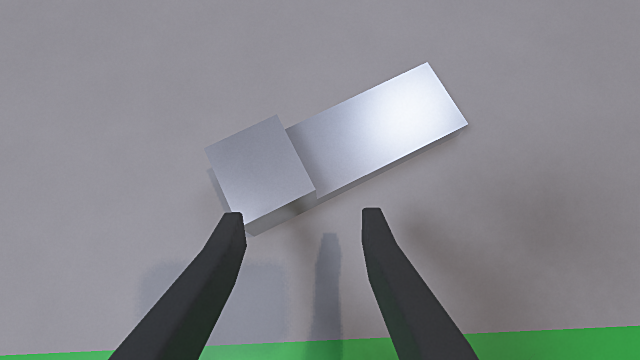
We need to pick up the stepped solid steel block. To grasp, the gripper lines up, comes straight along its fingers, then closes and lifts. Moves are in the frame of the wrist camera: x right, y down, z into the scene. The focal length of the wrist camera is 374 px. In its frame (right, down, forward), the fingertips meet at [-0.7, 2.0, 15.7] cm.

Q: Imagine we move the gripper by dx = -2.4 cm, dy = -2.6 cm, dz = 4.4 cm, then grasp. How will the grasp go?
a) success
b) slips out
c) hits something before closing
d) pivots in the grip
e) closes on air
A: c
